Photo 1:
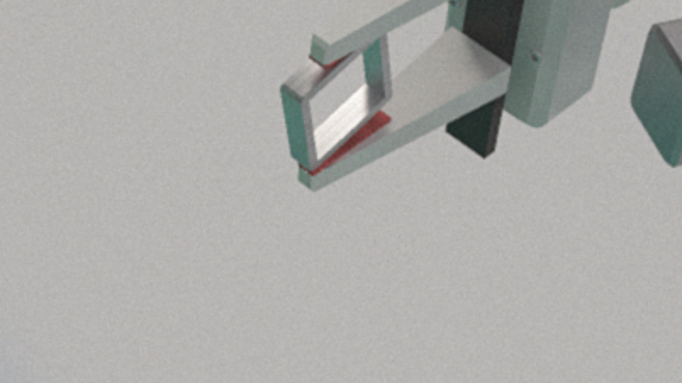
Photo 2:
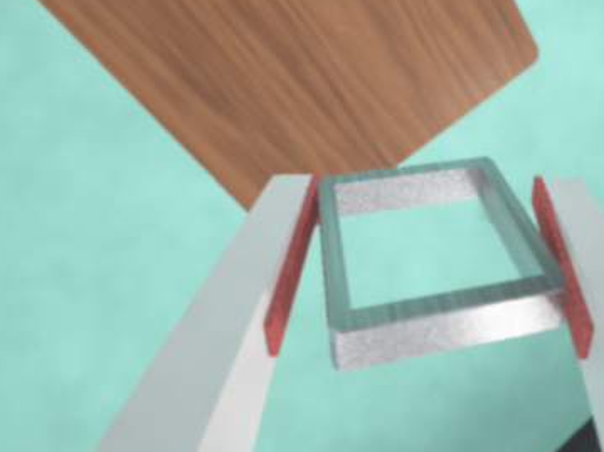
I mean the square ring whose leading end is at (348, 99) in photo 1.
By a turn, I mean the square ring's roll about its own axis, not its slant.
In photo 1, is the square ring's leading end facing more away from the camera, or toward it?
Toward
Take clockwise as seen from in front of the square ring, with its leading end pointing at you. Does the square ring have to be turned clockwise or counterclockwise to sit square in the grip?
Clockwise
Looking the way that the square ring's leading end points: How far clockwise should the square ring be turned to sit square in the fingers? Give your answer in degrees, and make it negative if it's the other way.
-13
